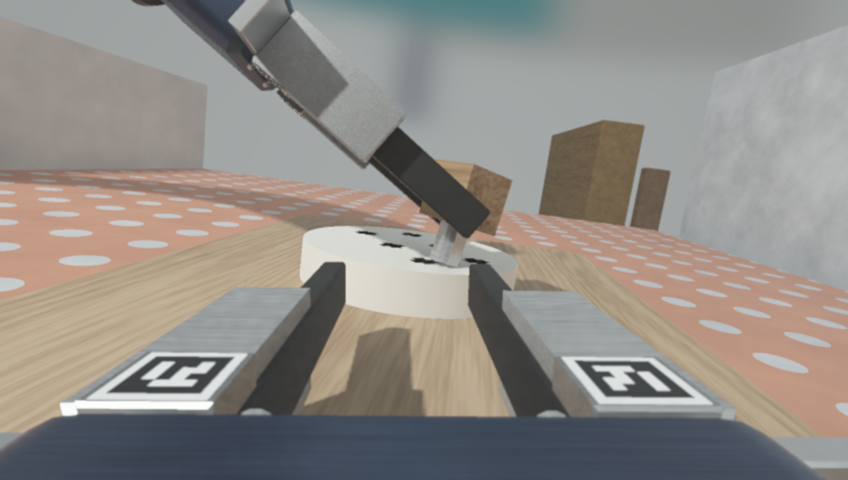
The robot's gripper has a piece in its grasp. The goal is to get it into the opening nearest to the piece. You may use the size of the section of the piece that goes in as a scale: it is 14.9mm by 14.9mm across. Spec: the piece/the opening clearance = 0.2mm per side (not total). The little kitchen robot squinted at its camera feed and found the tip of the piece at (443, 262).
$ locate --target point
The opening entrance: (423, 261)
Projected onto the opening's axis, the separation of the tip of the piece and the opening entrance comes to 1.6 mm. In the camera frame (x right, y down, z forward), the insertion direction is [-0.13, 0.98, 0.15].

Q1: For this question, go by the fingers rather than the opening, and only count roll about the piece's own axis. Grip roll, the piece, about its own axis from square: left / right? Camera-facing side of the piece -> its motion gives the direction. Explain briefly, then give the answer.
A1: Across its tip, its midline runs from (433, 259) to (453, 264)
Square in the fingers, that would run from (431, 258) to (456, 266)
So it's rolled about 26° right
Final answer: Right

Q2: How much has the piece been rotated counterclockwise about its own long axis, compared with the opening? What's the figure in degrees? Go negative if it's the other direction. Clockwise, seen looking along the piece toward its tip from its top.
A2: 3

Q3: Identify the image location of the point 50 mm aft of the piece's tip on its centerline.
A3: (472, 171)

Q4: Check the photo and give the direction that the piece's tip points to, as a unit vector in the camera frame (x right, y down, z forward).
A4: [-0.30, 0.95, 0.04]

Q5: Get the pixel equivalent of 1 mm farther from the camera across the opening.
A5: 0.4

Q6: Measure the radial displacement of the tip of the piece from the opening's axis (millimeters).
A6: 11.4 mm
